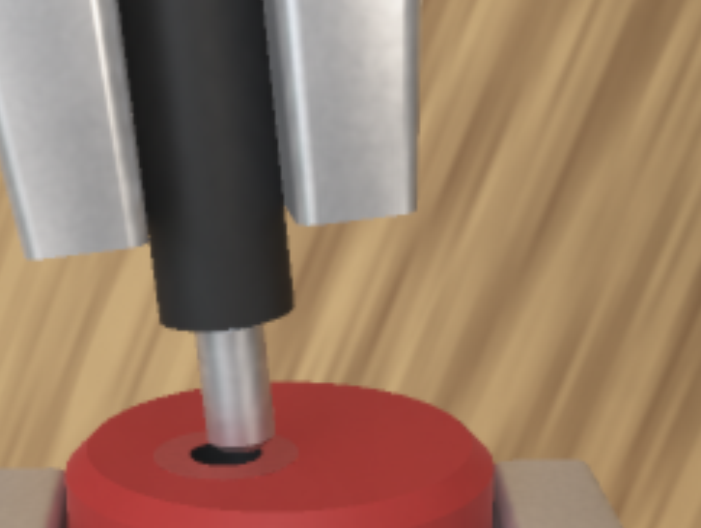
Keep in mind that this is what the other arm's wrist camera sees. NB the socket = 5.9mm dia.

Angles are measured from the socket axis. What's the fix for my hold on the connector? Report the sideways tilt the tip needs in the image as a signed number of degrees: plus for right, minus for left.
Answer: -5.2°
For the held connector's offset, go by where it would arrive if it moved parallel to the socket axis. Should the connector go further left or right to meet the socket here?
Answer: left
